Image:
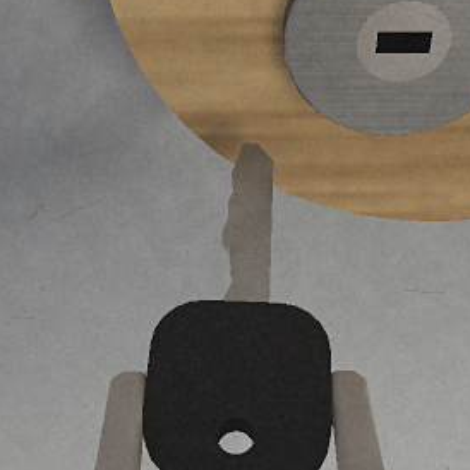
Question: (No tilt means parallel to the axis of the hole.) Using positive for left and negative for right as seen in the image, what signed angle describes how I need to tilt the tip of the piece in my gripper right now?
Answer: 5°
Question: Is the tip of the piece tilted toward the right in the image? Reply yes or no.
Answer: yes
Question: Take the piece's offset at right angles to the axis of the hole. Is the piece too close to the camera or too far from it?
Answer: Too far
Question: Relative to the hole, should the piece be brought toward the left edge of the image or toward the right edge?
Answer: It should be brought toward the right edge.
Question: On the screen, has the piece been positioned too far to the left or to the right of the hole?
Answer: It has been positioned too far to the left.
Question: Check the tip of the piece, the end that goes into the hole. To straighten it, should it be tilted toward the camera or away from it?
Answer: Away from it
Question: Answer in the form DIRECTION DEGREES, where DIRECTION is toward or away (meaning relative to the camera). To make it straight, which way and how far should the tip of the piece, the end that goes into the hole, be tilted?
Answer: away 10
